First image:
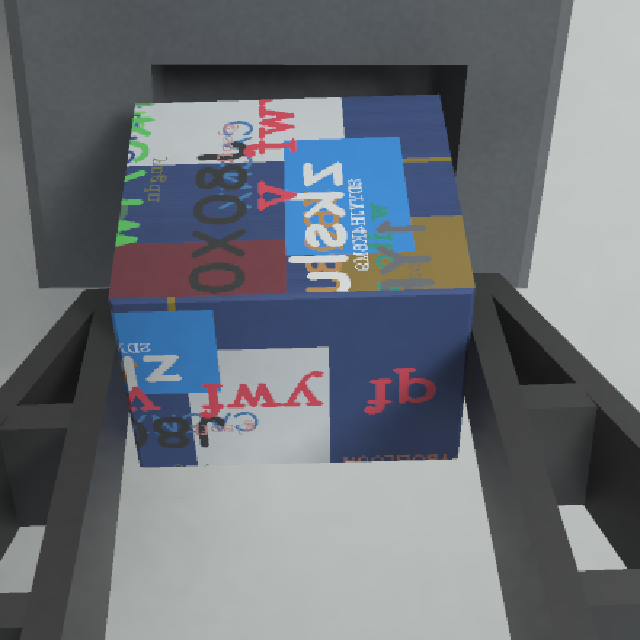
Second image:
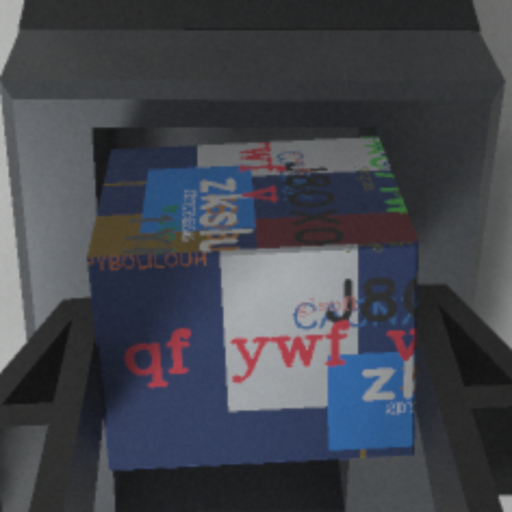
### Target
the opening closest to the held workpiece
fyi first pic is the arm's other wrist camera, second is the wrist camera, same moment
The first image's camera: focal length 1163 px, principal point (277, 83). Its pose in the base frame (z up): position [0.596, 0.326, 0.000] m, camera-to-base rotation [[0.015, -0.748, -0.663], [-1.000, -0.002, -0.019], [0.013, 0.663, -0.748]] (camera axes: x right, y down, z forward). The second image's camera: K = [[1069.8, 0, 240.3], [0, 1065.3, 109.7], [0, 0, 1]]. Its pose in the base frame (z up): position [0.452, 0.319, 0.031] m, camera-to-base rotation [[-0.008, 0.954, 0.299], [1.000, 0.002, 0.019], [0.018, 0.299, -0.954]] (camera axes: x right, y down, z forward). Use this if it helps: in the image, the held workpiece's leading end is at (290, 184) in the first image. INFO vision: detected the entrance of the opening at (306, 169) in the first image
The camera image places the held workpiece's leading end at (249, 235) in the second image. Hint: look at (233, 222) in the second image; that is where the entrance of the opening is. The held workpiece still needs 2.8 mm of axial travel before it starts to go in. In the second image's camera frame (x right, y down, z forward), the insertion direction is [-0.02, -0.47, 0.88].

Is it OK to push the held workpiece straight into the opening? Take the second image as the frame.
No. Swing the held workpiece's rear end 7.2 degrees away from the camera, pivoting on its leading end. Roll it 2.9 degrees clockwise, as seen from its rear end. Move the held workpiece 2 mm left. Then slide it straight in.
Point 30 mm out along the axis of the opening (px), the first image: (319, 367)
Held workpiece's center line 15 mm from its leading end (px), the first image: (293, 290)
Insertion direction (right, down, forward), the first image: [-0.02, -0.52, 0.86]
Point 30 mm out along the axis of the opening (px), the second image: (236, 395)
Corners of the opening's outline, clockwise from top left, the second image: (91, 127), (376, 127), (361, 309), (102, 309)
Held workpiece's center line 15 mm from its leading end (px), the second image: (253, 300)
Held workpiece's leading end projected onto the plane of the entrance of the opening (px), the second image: (248, 222)
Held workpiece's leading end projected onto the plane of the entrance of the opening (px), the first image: (289, 169)
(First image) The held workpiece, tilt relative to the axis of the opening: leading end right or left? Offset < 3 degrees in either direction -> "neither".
neither
